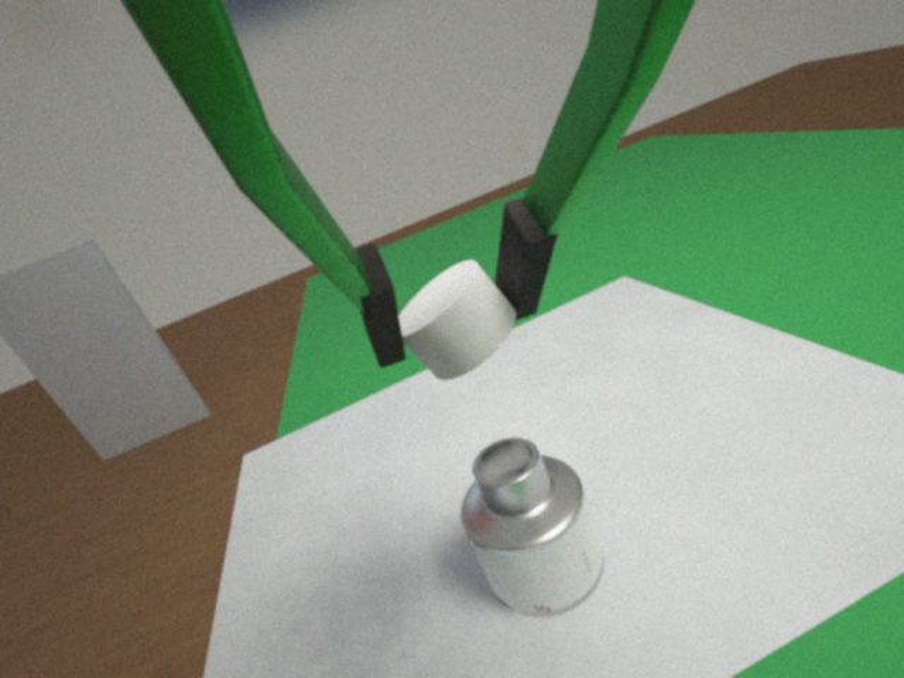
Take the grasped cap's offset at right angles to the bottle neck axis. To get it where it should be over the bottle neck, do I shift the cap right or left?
left
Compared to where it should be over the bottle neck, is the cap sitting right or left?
right
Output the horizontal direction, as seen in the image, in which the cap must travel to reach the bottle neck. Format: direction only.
left
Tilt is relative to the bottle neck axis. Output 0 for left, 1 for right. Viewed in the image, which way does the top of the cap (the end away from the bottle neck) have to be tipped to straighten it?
1
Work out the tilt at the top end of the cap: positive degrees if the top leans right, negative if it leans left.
-19°
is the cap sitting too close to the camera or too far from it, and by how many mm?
too close to the camera, 26.0 mm
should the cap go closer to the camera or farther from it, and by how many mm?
farther from the camera, 26.0 mm
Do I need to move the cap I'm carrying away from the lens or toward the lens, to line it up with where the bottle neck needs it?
I need to move it away from the lens.
